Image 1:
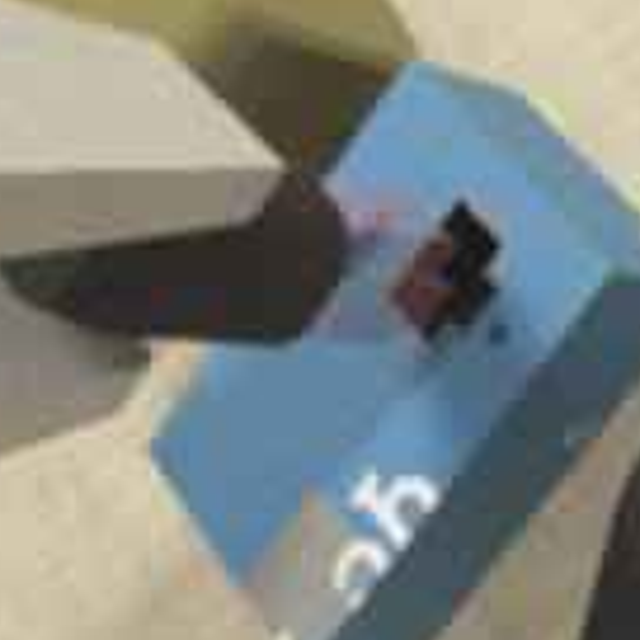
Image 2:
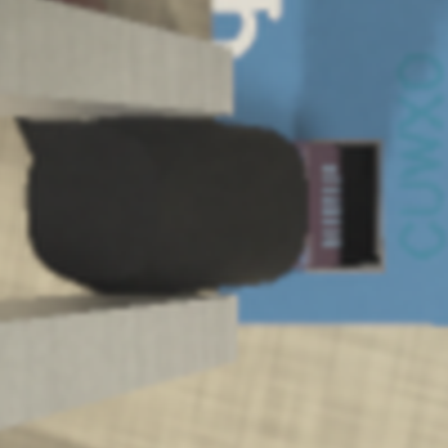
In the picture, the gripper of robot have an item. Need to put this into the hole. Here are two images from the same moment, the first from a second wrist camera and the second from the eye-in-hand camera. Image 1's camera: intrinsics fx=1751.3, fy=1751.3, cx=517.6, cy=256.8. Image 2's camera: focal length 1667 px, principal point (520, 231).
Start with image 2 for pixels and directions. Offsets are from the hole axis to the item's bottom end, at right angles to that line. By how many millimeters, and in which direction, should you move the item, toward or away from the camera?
1.0 mm toward the camera
